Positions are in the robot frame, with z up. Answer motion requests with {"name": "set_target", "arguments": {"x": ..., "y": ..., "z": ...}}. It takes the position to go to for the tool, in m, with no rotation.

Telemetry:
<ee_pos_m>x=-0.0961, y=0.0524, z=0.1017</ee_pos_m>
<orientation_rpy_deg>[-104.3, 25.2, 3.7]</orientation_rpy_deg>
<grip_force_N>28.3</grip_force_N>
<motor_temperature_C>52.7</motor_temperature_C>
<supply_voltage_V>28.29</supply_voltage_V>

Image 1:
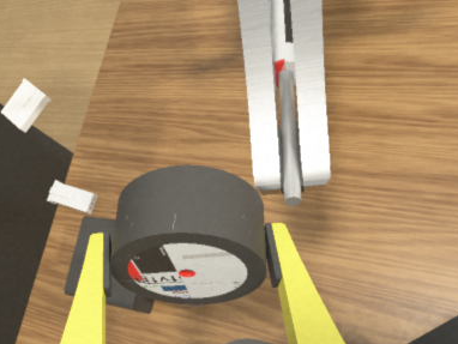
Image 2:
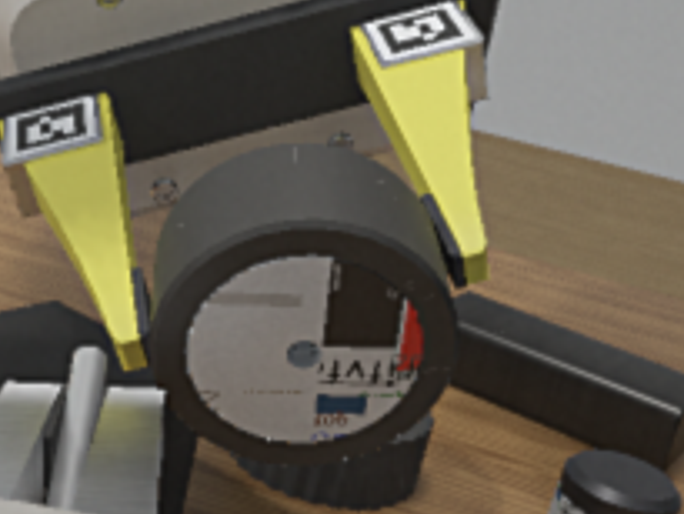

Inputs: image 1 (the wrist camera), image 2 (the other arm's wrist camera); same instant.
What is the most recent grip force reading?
28.3 N
